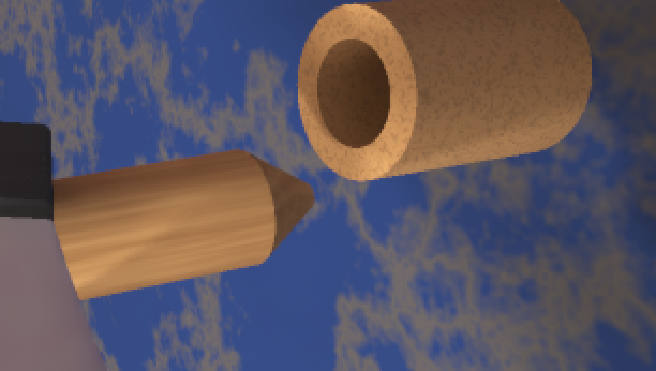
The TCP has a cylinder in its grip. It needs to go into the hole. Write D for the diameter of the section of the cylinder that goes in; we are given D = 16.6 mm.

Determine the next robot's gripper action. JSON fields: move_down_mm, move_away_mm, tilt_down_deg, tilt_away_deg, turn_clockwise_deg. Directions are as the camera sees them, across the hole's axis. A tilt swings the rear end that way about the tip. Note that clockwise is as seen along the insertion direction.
{"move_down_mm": -14.1, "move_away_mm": 4.6, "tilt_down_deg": -1, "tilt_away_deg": -6, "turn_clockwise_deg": 0}
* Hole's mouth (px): (351, 93)
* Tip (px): (307, 195)
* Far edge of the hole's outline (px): (318, 101)
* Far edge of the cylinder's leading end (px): (301, 195)
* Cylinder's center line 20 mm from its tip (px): (180, 218)
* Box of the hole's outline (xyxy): [317, 38, 390, 147]
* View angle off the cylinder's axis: 60.1 degrees
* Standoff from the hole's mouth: 14.2 mm
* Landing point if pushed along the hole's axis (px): (385, 182)
